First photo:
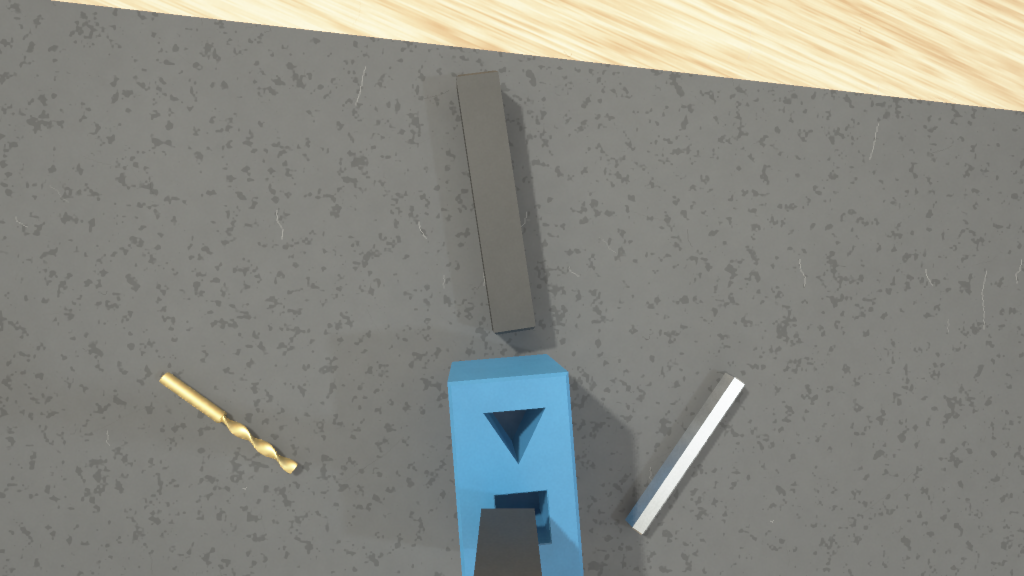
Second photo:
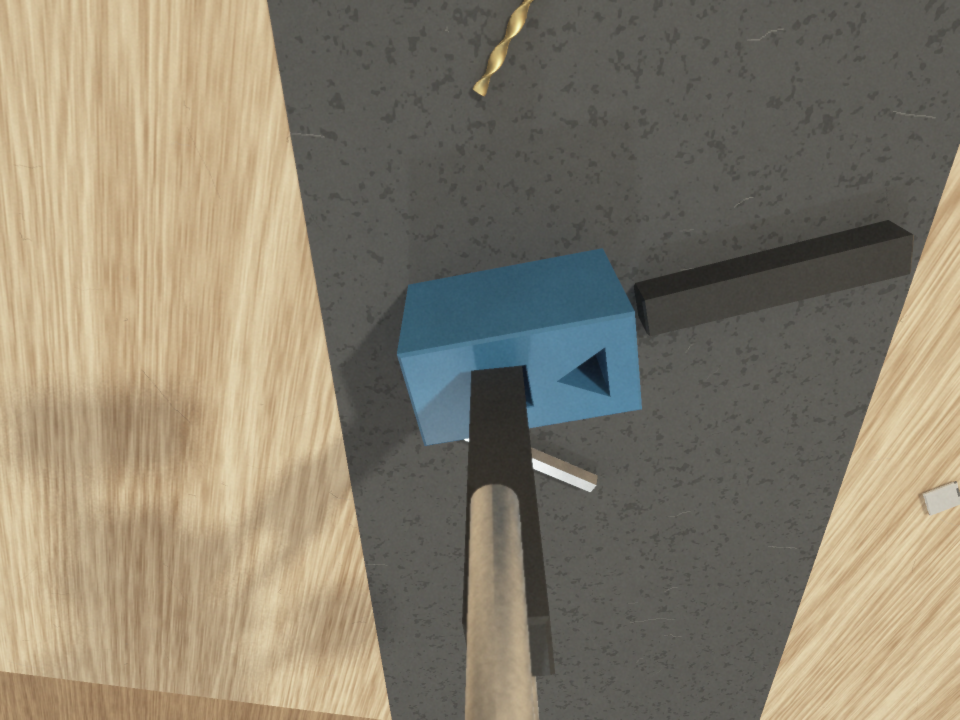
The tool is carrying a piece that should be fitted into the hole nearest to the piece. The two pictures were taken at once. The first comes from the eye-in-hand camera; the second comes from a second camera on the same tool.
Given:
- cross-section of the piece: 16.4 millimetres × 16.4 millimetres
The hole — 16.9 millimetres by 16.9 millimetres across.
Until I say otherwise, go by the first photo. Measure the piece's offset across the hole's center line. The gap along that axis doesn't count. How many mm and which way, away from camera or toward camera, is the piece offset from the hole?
0.8 mm away from the camera.

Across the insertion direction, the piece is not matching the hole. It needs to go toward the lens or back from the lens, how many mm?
Toward the lens, 0.8 mm.

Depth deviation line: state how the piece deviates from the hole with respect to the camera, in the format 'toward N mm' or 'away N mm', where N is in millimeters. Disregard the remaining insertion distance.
away 0.8 mm

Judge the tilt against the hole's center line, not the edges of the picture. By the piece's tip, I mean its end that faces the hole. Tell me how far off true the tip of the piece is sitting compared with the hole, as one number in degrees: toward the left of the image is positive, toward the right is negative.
-3.8°

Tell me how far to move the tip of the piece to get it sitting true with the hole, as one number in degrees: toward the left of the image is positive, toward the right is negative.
3.8°

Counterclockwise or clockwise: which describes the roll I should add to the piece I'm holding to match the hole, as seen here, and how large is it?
Counterclockwise, 4.2°.

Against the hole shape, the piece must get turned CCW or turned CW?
CCW

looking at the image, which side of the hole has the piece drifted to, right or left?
left

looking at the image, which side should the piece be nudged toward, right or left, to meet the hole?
right
